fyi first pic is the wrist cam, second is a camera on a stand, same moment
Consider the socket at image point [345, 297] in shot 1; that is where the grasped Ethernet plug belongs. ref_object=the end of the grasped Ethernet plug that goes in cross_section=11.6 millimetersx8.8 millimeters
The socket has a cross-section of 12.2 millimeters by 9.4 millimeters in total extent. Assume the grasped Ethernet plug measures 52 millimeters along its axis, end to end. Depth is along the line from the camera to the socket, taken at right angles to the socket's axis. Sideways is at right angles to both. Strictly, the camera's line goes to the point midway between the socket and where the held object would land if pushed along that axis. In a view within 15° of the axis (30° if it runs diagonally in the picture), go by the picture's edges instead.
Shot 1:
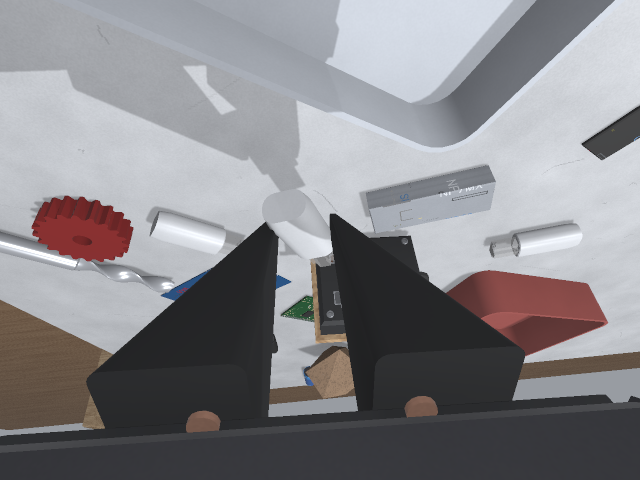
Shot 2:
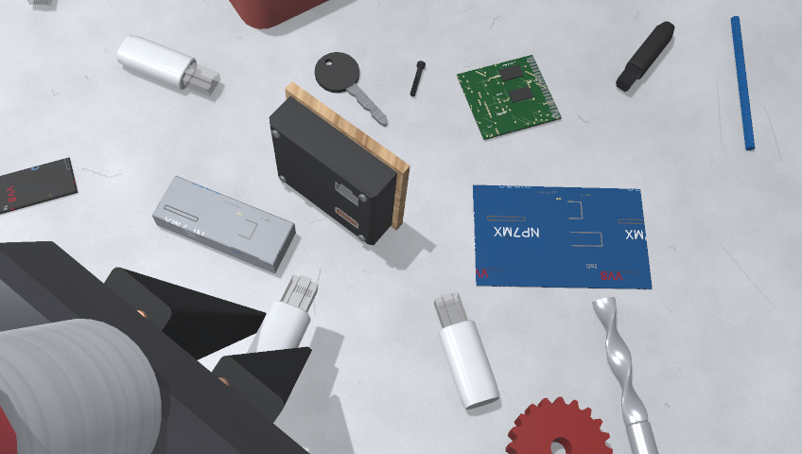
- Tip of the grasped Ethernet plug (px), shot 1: (324, 255)
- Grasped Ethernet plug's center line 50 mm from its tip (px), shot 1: (285, 208)
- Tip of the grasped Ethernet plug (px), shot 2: (305, 282)
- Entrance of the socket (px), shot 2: (346, 194)
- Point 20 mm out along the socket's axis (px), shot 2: (317, 225)
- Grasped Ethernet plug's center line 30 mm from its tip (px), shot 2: (276, 341)
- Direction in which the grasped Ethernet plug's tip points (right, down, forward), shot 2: [0.33, -0.77, 0.55]
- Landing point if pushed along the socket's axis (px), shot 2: (368, 212)
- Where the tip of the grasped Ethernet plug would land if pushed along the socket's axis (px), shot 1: (323, 295)
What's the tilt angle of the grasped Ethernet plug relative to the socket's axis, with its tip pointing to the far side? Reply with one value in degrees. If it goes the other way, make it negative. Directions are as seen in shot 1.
14
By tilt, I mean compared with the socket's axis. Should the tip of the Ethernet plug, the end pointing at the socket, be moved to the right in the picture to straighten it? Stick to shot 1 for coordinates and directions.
No
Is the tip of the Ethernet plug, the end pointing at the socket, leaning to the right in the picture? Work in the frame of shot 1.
Yes
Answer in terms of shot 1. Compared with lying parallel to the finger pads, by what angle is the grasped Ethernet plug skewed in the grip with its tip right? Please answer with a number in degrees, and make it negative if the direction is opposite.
17
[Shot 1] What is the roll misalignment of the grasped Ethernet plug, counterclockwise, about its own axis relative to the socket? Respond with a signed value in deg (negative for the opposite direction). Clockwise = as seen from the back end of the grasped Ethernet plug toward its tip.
0
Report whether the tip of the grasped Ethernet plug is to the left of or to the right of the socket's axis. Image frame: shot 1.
Left
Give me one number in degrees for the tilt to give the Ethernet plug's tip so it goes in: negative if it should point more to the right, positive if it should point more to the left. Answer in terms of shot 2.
-14°
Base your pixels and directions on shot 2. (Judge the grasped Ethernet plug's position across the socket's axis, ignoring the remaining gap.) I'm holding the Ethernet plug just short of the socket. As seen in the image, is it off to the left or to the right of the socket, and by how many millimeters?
To the right, 12.6 mm
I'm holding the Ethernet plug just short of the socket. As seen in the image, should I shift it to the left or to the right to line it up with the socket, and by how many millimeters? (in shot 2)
To the left, 12.6 mm
